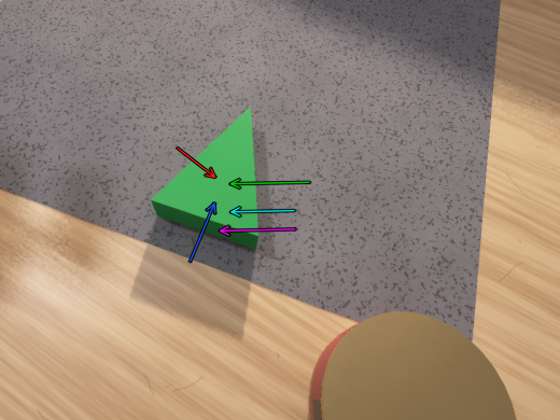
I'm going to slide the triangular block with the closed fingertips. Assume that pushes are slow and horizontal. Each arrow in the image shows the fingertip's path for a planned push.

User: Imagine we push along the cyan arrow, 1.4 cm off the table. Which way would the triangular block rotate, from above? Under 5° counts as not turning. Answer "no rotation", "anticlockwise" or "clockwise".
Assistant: clockwise

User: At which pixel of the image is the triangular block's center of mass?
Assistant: (221, 185)

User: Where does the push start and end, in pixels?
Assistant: From (294, 210) to (231, 211)
